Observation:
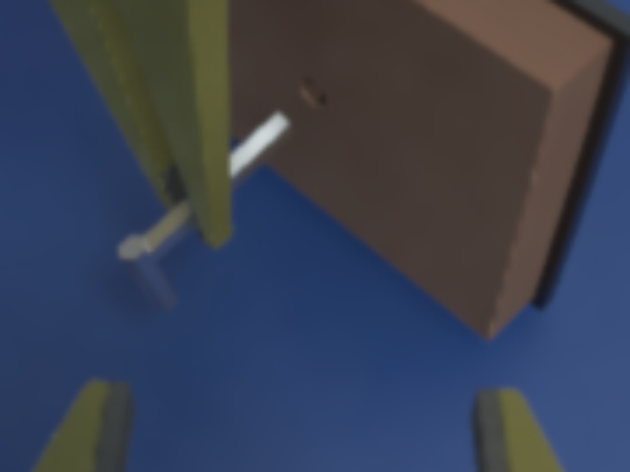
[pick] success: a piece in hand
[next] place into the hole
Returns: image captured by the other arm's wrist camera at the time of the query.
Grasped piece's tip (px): (283, 122)
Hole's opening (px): (312, 92)
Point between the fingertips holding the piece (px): (201, 229)
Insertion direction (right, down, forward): [0.72, -0.57, 0.40]
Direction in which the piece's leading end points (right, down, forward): [0.69, -0.66, 0.31]
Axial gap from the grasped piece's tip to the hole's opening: 8 mm
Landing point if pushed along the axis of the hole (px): (311, 101)
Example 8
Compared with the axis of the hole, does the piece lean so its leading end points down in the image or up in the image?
Up
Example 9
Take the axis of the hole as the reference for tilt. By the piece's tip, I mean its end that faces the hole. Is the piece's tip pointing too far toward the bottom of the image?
No
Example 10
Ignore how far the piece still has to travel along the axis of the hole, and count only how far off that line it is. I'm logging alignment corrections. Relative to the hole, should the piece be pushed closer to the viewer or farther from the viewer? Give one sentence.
It should be pushed closer to the viewer.
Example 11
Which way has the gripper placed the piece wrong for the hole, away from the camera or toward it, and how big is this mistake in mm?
Away from the camera, 2 mm.
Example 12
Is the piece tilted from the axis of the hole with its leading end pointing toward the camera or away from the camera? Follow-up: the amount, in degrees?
4.9 deg toward
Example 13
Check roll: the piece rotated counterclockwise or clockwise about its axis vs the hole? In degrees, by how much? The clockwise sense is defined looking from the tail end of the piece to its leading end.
Unclear from this view: probably between 4.0 deg counterclockwise and 58.0 deg counterclockwise. I'd look again from closer, or from another side.
